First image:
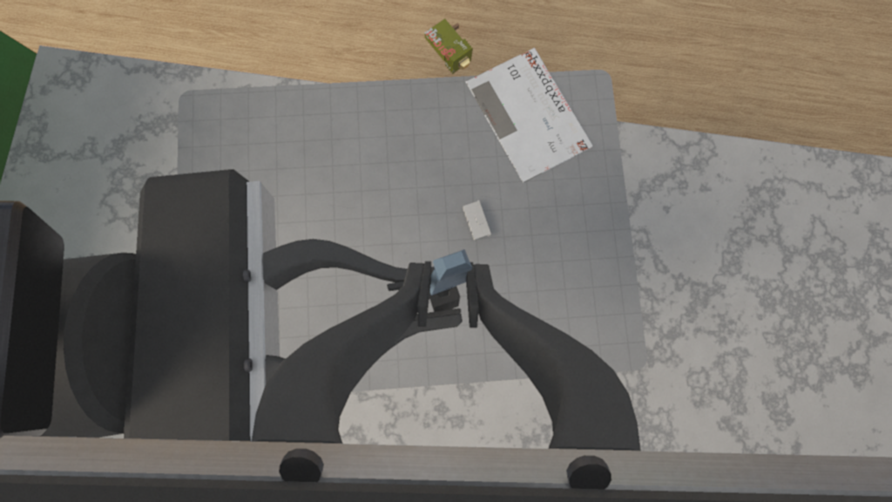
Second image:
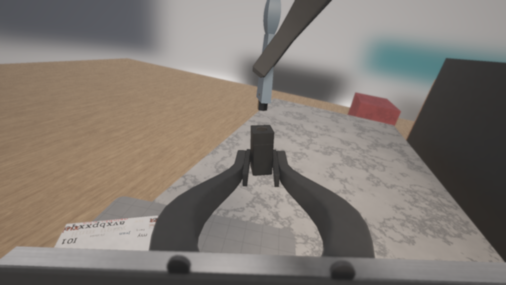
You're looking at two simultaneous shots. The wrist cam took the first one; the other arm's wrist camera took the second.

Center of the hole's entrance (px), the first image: (442, 289)
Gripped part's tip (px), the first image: (446, 284)
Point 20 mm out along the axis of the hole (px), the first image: (441, 279)
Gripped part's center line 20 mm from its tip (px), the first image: (448, 276)
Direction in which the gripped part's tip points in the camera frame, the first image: [-0.04, 0.20, 0.98]
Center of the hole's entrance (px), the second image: (262, 128)
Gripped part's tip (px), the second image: (262, 109)
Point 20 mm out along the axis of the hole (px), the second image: (263, 88)
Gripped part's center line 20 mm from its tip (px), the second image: (266, 67)
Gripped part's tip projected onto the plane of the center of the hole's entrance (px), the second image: (261, 127)
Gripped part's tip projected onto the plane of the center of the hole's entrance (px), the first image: (446, 288)
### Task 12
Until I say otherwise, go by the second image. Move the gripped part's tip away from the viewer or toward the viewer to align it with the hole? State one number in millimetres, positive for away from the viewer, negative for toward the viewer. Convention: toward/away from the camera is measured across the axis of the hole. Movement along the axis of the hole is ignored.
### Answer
-1.5
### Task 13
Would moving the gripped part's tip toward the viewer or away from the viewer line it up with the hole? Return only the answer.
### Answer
Toward
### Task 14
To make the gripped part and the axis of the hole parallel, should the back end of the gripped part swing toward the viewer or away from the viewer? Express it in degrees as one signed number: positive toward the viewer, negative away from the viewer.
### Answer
2
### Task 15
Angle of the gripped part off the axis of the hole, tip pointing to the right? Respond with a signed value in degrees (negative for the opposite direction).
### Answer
-4
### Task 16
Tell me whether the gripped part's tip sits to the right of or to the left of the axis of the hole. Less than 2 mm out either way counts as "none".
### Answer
none
